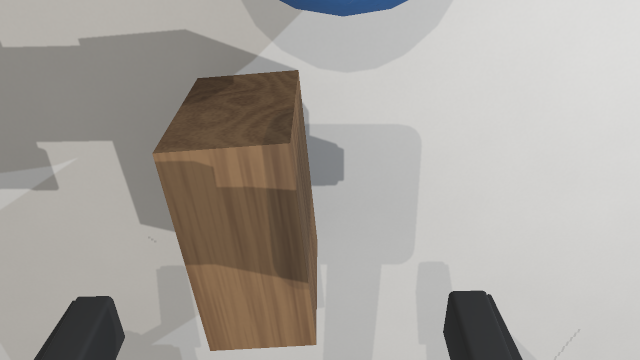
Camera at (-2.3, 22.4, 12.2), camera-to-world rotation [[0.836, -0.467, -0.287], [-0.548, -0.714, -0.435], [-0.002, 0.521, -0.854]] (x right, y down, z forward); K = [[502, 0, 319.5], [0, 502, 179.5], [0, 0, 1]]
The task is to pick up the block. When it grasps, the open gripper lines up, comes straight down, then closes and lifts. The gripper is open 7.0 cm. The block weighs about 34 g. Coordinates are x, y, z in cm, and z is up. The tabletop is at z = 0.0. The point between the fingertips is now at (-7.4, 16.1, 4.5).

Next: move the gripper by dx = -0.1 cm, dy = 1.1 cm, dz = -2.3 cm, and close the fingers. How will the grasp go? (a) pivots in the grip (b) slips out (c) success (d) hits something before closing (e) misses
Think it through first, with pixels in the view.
Open fingertips: (117, 220) and (401, 216)
Their height above the table: 2.2 cm
Way in: clear.
The fingers overlap it by 1.8 cm from their tips.
Width at the pads: 2.6 cm
Once gripped, the pads press on it head-on.
Weight: about 34 g
Center of mass: (255, 207), 0.2 cm horizontally from the middle of where it's gripped
The pads can hold that.
Answer: c

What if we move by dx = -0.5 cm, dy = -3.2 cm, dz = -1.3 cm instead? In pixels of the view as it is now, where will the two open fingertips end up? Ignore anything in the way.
(209, 356) and (470, 352)

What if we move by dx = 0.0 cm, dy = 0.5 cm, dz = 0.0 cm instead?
(101, 301) and (433, 296)
